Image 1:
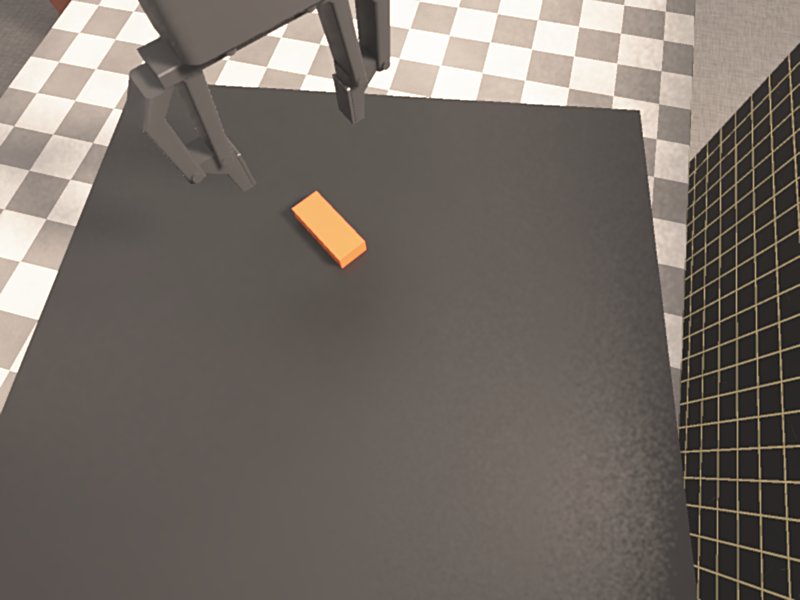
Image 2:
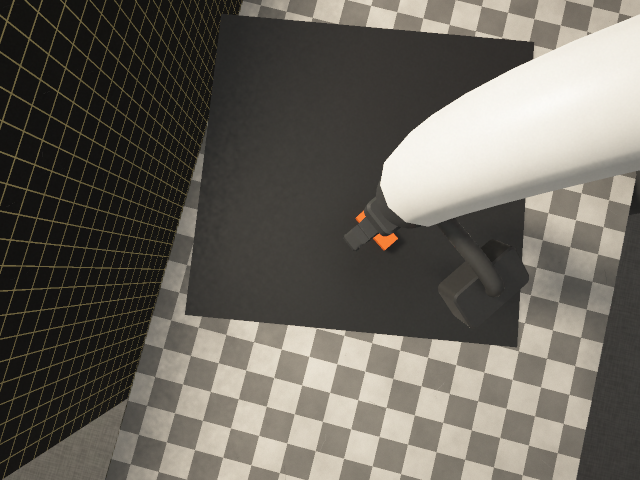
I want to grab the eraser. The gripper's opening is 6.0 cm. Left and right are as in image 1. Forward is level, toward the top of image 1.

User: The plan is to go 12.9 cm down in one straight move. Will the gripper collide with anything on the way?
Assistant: Yes
